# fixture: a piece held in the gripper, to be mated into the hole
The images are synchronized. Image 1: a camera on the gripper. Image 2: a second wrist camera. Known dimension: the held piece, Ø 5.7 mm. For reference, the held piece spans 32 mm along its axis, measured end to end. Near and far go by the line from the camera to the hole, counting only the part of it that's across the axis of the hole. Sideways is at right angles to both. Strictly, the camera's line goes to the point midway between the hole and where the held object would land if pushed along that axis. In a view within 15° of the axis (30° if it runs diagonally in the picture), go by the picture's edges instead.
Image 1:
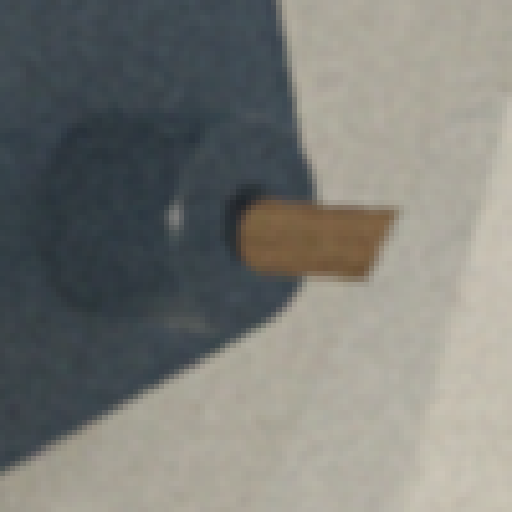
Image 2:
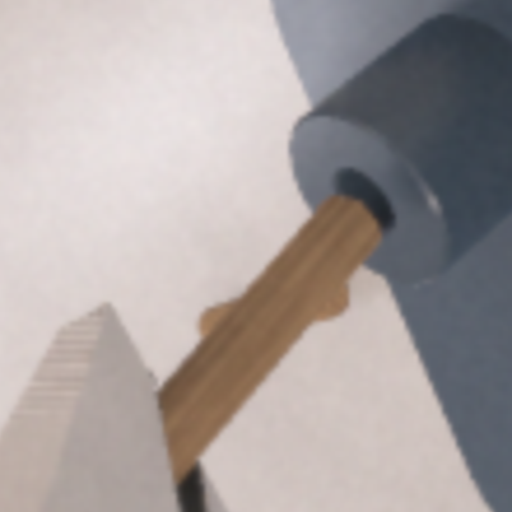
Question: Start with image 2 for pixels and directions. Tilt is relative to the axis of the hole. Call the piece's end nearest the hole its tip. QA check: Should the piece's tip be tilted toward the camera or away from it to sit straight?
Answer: The tip should be tilted 5° toward the camera.
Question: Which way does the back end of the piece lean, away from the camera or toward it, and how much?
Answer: Toward the camera, 5 degrees.
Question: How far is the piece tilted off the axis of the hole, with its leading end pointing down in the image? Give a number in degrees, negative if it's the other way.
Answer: -8
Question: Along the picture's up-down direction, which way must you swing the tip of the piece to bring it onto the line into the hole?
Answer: Downward
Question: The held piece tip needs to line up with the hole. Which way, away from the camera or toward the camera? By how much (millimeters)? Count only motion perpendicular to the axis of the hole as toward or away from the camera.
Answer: away, 2 mm
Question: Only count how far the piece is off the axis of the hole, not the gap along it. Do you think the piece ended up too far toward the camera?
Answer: Yes
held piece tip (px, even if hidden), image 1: (264, 236)
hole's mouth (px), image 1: (251, 223)
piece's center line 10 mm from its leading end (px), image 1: (346, 242)
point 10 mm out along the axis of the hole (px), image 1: (346, 230)
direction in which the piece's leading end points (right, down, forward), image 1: [-0.71, 0.08, 0.70]
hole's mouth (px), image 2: (363, 201)
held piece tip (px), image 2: (353, 219)
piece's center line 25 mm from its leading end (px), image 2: (177, 424)
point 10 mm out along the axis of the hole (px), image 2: (282, 268)
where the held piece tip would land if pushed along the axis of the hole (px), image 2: (376, 200)
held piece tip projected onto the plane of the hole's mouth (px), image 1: (238, 234)
